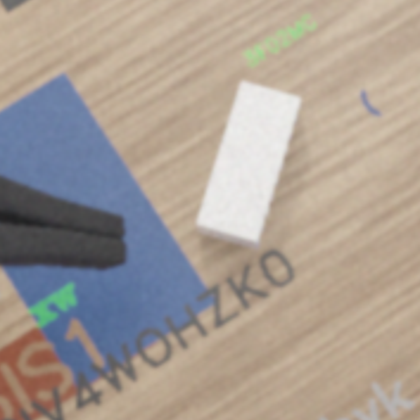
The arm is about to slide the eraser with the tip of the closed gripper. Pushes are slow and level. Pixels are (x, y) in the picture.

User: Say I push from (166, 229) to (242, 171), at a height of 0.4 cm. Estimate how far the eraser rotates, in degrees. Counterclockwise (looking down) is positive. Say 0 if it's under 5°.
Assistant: 22
